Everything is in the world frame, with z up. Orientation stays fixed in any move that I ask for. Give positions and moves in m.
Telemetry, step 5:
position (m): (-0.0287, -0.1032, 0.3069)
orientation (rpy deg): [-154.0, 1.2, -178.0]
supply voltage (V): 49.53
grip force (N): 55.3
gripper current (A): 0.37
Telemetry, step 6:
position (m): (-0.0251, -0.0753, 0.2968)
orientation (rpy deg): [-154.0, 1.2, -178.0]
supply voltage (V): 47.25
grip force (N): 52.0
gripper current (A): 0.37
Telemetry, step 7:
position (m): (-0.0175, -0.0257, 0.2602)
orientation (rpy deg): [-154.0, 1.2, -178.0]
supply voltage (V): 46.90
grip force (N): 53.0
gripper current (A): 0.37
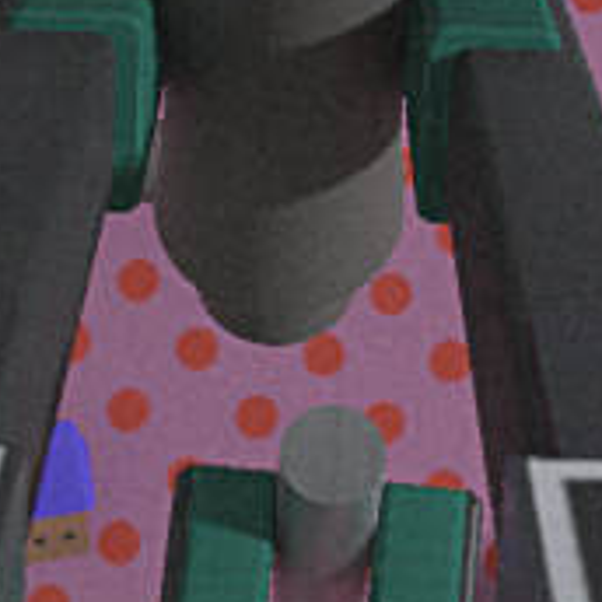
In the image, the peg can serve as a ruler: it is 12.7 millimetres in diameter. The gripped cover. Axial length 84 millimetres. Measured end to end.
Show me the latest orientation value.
[-154.0, 1.2, -178.0]
